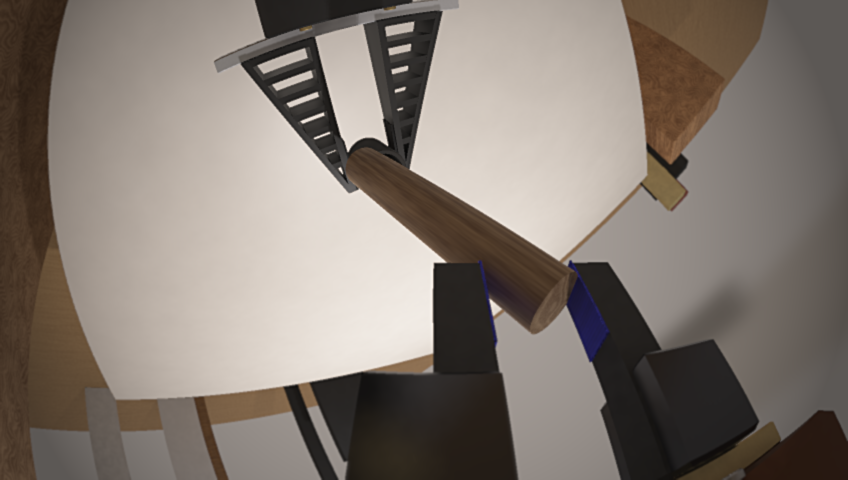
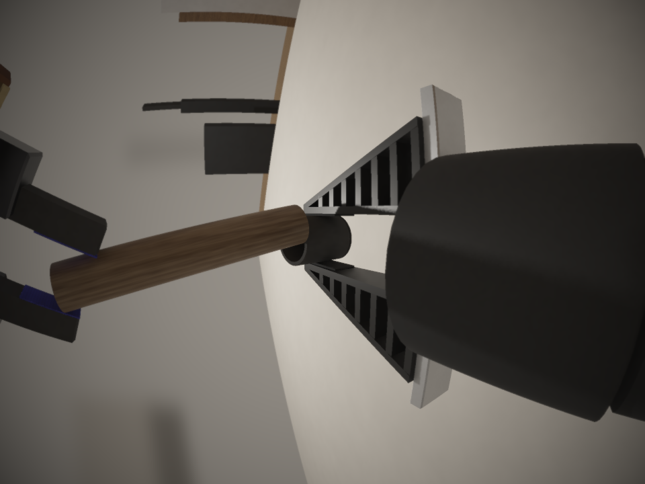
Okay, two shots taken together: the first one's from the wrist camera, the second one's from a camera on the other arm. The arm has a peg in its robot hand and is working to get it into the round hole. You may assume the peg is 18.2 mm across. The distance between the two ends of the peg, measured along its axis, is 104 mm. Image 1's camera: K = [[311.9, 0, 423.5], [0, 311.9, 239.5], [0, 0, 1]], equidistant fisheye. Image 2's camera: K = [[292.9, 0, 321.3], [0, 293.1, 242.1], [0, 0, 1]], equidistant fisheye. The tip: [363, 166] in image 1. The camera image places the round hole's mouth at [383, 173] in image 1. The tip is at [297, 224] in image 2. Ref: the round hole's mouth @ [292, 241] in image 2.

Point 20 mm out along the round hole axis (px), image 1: [398, 187]
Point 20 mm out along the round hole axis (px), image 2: [256, 245]
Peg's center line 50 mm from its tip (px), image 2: [190, 251]
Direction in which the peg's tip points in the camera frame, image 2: [0.78, -0.23, 0.58]
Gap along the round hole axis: 2.7 mm
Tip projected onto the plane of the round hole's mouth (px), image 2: [301, 223]
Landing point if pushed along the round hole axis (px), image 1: [362, 164]
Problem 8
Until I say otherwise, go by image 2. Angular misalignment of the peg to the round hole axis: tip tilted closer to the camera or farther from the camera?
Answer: Closer
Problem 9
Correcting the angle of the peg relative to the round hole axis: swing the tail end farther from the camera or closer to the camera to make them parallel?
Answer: Closer
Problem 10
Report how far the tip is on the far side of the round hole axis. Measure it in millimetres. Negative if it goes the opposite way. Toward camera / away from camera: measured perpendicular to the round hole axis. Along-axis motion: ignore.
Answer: -9.0
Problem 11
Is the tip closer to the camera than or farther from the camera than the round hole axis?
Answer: Closer
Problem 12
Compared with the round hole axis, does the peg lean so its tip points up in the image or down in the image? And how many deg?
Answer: Up, 8.6°
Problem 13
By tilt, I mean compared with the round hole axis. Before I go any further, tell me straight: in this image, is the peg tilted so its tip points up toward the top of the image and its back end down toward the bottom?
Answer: Yes
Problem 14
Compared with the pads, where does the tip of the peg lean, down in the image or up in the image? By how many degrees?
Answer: Up, 35.4°
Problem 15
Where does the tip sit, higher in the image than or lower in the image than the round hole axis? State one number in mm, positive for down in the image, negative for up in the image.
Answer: -7.9
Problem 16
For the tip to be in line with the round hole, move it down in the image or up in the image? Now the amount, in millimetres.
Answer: Down, 7.9 mm
